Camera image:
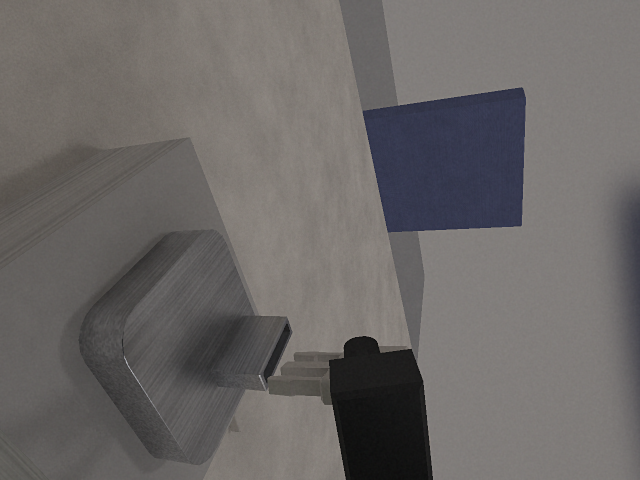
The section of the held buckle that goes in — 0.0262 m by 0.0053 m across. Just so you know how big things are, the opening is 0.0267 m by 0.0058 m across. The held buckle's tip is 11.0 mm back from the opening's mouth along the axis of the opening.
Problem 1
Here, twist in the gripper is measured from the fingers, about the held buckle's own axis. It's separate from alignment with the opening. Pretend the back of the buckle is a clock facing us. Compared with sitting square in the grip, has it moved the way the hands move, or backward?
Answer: It has moved the way the hands move, 14°.
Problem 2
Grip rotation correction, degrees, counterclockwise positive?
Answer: +14°
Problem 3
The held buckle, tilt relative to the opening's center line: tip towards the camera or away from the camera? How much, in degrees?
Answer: 1° away
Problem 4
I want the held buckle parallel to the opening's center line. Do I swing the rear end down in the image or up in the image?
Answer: down
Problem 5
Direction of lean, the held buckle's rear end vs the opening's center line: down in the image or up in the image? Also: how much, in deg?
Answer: 3° up
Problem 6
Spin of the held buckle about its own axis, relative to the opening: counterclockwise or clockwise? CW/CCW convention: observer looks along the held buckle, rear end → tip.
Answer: clockwise
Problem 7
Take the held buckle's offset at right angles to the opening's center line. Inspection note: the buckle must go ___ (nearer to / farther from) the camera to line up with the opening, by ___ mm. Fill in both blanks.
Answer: Farther from, 17 mm
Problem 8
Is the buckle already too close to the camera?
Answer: Yes
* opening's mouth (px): (277, 351)
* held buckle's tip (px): (283, 371)
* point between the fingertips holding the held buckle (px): (363, 364)
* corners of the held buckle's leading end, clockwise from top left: (267, 378), (296, 351), (298, 365), (269, 394)
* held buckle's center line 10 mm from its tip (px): (310, 372)
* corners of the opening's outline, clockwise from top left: (287, 322), (290, 332), (267, 384), (262, 374)
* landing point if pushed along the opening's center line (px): (255, 369)
